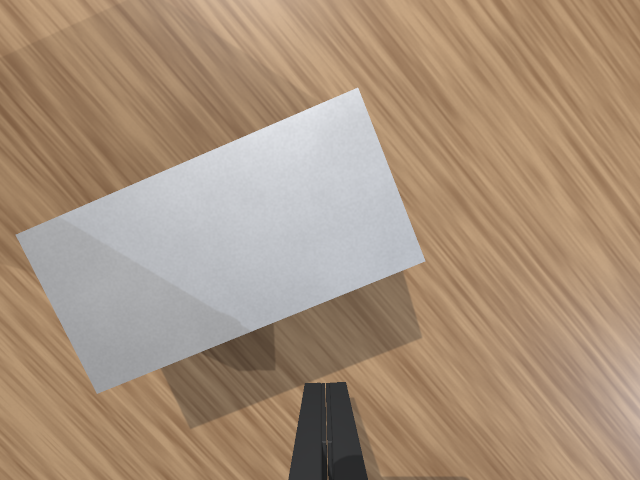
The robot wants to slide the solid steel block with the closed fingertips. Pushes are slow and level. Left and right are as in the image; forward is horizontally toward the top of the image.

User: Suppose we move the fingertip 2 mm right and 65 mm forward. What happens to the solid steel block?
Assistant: It slides, and turns counterclockwise by about 30° (seen from above).

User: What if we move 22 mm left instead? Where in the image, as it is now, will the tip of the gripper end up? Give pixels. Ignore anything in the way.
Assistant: (259, 407)

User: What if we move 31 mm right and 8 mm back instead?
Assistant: (419, 431)
